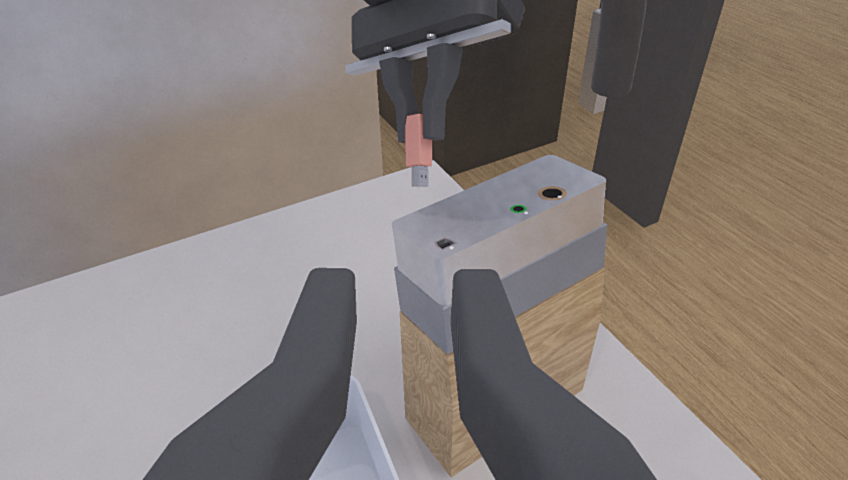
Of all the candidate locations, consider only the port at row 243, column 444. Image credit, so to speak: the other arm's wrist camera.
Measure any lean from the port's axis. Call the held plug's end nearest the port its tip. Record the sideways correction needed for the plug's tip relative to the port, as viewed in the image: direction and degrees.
Right, 5°

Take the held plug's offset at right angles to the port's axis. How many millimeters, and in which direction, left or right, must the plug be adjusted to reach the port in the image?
10.9 mm, right

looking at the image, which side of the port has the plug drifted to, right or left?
left

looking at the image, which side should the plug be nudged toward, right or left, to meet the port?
right

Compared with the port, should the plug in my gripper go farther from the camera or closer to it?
It should go closer to the camera.

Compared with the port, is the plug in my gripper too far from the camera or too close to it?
It's too far from the camera.

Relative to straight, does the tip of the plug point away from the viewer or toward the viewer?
toward

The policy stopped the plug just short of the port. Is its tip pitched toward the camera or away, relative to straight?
Its tip is pitched toward the camera.

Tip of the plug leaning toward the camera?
Yes
